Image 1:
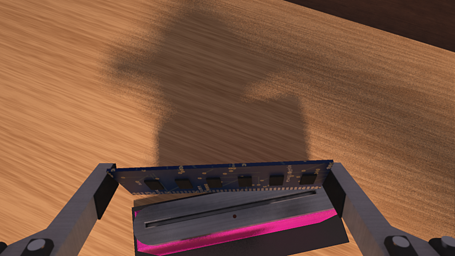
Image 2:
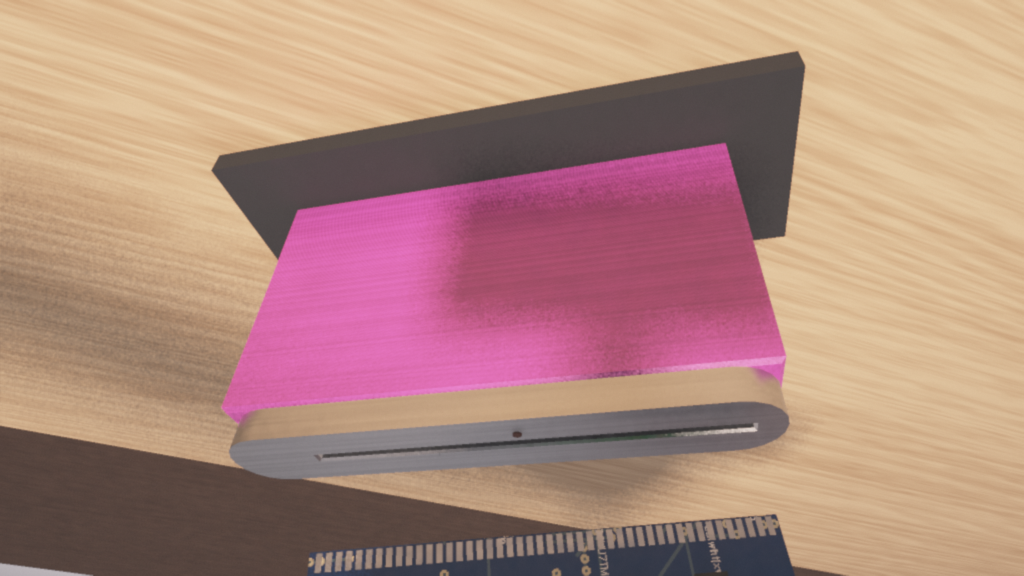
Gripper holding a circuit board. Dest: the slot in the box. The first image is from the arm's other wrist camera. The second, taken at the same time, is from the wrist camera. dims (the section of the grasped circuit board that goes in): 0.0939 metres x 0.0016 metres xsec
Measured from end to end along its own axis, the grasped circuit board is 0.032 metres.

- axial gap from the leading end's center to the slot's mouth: 16.8 mm
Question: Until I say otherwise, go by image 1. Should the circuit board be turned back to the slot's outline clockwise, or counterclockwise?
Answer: counterclockwise
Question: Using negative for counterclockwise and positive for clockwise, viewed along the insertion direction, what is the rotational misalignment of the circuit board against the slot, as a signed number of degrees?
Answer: +11°
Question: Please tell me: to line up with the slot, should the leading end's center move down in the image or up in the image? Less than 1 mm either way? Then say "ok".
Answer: down
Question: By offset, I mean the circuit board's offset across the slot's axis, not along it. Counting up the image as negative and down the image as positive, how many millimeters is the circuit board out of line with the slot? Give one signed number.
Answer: -5.6 mm
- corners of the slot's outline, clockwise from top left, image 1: (148, 222), (312, 190), (313, 194), (148, 227)
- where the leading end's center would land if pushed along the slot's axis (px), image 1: (224, 197)
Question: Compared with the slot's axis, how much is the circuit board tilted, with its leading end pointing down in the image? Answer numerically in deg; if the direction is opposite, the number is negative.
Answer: 5
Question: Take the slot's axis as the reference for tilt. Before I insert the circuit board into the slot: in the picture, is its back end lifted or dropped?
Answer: Lifted
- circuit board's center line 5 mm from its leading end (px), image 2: (546, 560)
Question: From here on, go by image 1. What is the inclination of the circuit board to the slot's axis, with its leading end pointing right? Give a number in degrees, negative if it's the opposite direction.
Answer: 6
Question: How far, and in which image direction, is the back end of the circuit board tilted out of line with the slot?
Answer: 6° to the left
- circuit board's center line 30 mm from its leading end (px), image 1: (217, 167)
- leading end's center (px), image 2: (543, 533)
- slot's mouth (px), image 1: (232, 208)
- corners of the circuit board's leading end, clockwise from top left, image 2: (321, 551), (764, 514), (762, 516), (324, 553)
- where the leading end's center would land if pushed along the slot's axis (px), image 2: (544, 456)
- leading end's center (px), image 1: (224, 190)
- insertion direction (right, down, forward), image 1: [-0.02, 0.41, 0.91]
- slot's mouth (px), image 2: (521, 443)
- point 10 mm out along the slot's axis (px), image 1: (233, 204)
